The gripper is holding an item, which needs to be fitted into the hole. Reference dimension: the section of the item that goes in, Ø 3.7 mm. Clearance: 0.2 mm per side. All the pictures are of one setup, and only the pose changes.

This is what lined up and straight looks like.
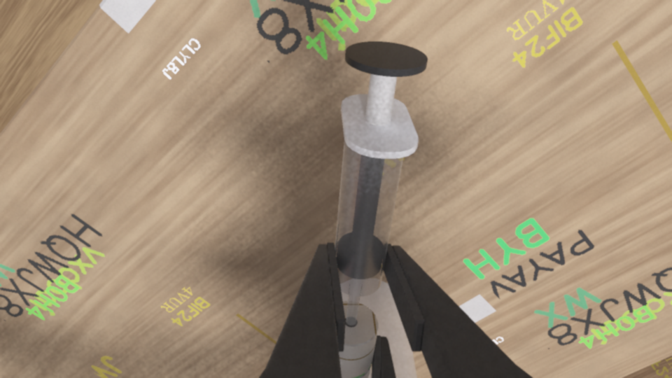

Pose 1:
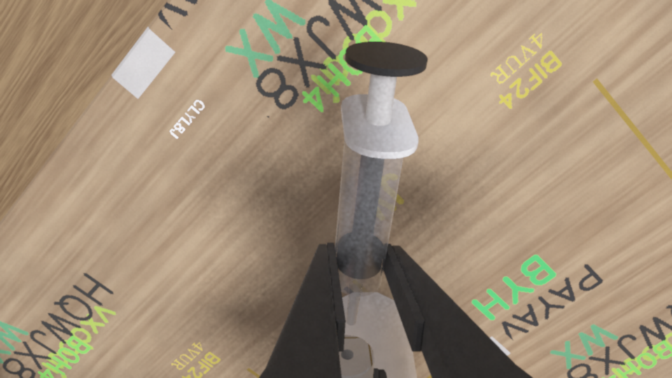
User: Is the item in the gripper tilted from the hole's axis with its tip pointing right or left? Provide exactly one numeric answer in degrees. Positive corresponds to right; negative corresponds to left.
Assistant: -4

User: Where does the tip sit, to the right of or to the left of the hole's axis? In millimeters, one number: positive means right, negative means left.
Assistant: 0.8

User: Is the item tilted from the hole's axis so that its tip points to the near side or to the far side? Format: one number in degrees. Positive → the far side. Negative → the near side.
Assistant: 7

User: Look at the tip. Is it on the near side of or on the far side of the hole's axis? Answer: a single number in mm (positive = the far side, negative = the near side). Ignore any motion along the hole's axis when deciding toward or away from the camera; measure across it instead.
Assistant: 2.3
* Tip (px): (351,321)
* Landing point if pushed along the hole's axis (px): (350,349)
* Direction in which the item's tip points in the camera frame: [-0.07, 0.82, 0.57]

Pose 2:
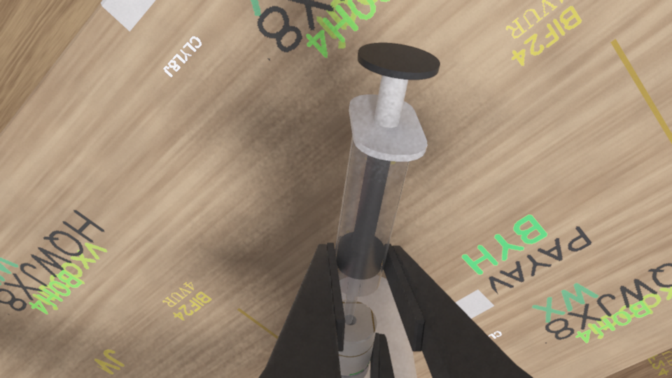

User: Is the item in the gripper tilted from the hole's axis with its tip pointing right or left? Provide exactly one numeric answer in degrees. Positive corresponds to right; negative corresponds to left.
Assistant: -2

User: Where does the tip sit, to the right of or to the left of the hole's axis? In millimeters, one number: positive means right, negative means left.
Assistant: -0.9

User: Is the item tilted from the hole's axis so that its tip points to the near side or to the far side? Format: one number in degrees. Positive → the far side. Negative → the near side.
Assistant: -1

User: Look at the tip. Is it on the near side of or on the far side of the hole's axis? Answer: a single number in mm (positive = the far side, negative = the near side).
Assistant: -2.6
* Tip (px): (347,320)
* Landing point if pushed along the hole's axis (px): (346,326)
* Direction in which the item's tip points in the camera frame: [-0.11, 0.81, 0.58]
